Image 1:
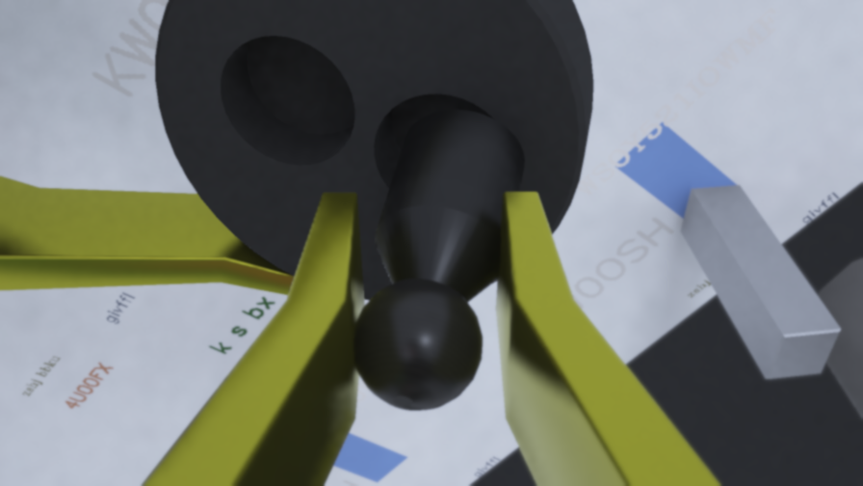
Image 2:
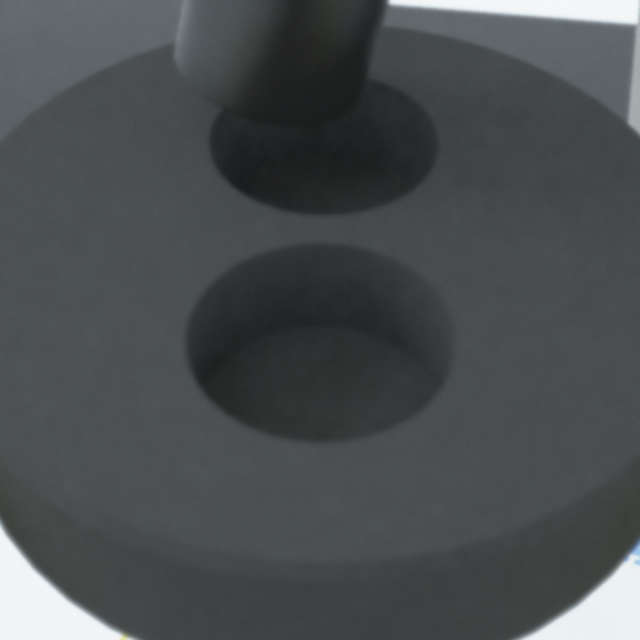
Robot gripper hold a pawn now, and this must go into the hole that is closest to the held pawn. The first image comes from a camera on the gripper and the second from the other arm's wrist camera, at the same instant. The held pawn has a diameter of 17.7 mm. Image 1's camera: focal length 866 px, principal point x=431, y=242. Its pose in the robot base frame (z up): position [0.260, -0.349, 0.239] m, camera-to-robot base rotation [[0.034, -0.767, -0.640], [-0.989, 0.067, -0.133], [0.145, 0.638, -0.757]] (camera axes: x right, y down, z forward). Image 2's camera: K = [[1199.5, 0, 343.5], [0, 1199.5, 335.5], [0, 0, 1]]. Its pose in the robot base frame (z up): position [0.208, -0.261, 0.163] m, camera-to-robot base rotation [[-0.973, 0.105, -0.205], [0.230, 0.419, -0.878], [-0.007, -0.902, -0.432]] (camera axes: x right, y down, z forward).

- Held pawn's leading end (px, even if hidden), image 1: x=464, y=153
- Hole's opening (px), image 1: x=442, y=159
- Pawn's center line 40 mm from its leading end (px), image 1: x=405, y=394
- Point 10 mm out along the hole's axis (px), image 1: x=427, y=193
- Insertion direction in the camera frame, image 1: [0.22, -0.57, 0.79]
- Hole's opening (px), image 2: x=324, y=139
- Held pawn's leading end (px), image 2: x=268, y=74
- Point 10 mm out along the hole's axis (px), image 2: x=324, y=49
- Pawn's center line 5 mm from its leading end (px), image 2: x=279, y=27
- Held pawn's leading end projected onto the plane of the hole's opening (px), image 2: x=269, y=118
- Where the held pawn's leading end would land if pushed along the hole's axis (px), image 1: x=470, y=137
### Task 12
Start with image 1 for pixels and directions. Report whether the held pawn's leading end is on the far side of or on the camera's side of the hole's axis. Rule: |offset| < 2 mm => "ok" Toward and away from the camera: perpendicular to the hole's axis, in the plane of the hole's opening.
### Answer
Camera's side
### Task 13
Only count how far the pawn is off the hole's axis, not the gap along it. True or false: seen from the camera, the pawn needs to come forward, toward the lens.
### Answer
False
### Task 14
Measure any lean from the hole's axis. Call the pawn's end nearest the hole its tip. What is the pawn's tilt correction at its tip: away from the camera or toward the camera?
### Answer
The tip needs 14° away from the camera.
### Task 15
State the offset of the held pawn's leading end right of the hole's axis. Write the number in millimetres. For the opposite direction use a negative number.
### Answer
2.7
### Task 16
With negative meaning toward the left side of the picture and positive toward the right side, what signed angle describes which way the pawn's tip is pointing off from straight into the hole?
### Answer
-6°
